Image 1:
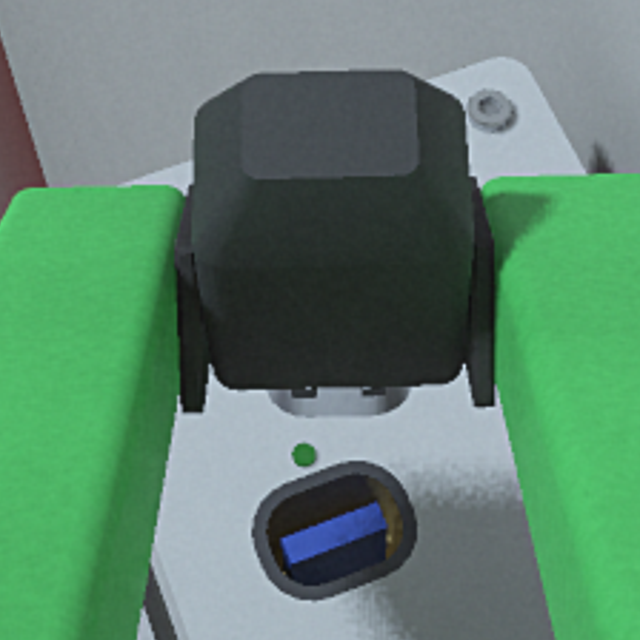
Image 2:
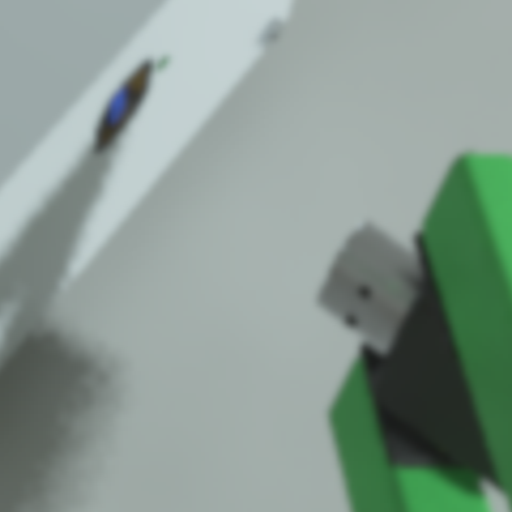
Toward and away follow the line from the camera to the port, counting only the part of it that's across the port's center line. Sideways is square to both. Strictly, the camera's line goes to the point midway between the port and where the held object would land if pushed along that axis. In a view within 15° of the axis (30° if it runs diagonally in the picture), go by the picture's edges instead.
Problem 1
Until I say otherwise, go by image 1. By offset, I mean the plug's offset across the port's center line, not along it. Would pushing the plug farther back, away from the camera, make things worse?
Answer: Yes
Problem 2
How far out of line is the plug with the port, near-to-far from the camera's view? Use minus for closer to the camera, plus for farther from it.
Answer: +1.0 mm
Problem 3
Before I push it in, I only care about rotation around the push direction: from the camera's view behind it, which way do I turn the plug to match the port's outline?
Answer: Counterclockwise
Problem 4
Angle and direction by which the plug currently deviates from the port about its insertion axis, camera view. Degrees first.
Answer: 21° clockwise
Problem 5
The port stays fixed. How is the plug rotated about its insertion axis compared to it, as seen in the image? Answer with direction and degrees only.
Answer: clockwise 21 degrees
